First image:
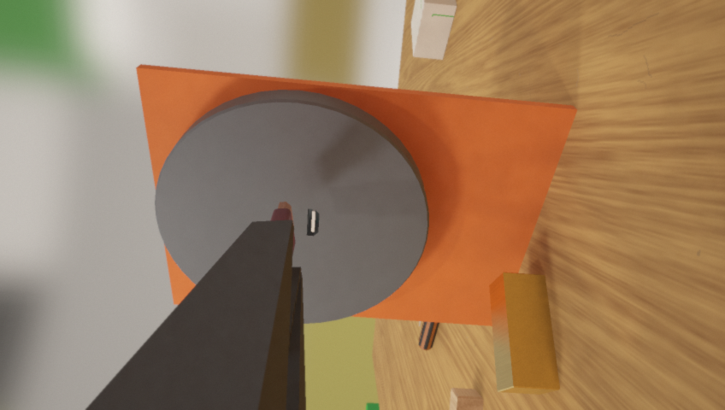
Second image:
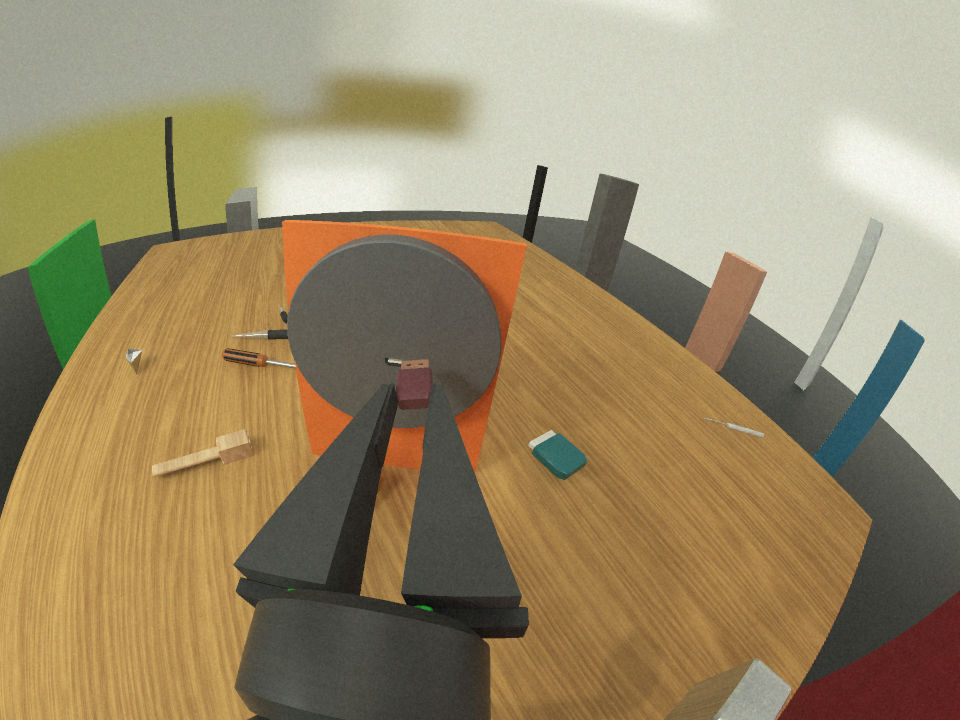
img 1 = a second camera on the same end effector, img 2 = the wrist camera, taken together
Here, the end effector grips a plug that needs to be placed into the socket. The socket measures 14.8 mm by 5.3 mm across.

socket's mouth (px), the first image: [313, 222]
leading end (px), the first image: [287, 216]
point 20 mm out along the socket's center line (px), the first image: [308, 250]
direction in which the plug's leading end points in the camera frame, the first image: [-0.02, -0.46, 0.89]
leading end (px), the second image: [415, 363]
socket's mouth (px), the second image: [397, 363]
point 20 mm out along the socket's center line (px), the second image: [391, 384]
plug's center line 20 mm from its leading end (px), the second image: [414, 387]
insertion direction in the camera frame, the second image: [-0.02, -0.57, 0.82]
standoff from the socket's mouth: 0.0123 m
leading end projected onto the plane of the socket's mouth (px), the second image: [417, 350]
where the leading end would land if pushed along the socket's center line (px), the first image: [291, 200]
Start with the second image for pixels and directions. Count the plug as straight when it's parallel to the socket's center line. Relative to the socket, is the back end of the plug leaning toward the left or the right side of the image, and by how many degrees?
Toward the right side, 6 degrees
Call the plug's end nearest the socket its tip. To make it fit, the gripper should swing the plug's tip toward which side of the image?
Right
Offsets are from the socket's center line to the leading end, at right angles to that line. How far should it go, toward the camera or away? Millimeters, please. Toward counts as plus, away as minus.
-11.6 mm
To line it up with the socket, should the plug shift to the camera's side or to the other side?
the other side
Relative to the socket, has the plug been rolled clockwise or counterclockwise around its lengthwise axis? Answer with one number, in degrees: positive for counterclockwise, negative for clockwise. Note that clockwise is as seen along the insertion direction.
9
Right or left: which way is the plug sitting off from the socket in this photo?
right
